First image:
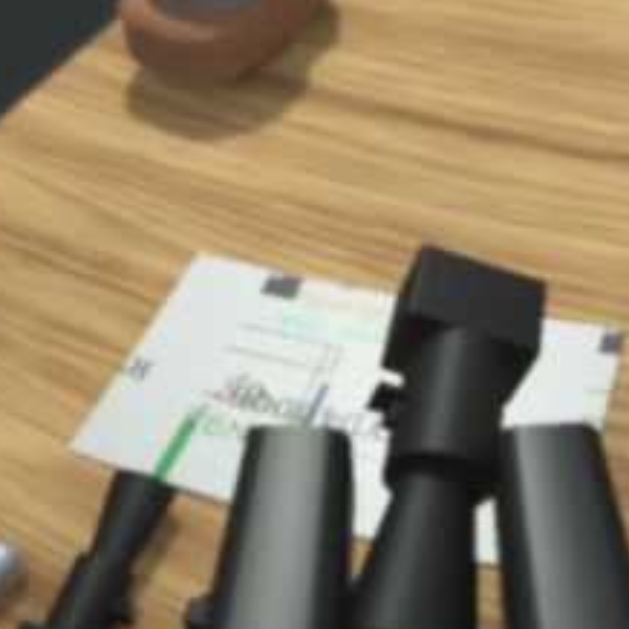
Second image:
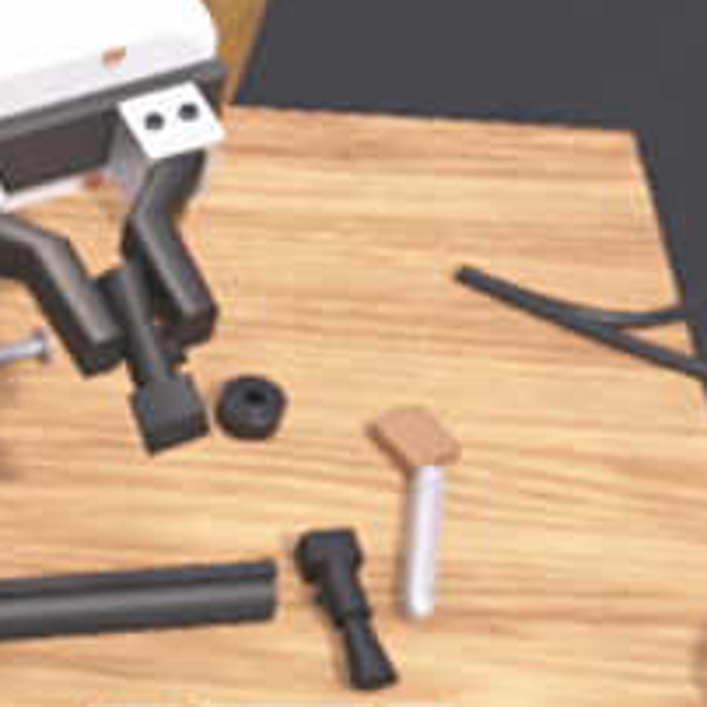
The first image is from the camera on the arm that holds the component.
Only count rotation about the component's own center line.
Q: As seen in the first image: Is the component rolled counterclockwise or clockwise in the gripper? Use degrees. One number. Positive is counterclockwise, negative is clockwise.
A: -19
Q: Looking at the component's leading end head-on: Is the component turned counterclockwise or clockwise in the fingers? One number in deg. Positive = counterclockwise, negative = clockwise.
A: +19
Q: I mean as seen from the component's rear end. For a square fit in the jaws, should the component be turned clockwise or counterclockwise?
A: Counterclockwise
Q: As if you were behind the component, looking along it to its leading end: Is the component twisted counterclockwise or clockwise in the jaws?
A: Clockwise
